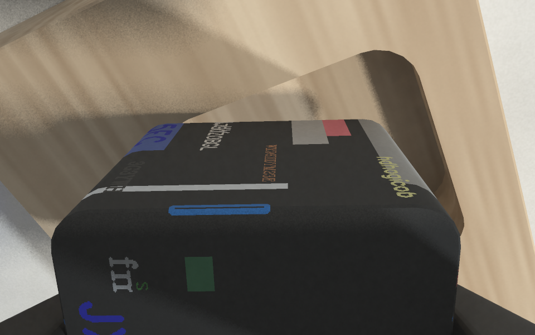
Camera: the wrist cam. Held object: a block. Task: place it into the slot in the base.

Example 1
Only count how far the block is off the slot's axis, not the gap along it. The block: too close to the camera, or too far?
Too far
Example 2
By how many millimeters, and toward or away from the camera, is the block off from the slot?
1.0 mm away from the camera.
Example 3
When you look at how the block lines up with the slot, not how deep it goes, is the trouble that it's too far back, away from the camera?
Yes
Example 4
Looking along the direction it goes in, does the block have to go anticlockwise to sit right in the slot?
Yes
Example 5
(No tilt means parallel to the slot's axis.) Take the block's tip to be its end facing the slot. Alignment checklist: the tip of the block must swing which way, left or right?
right
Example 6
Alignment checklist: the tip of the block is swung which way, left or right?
left
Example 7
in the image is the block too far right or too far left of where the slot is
too far left
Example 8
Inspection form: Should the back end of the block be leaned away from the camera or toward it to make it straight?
The back end should be leaned 15.7° away from the camera.
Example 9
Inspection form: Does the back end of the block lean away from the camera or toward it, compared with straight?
The back end leans 15.7° toward the camera.
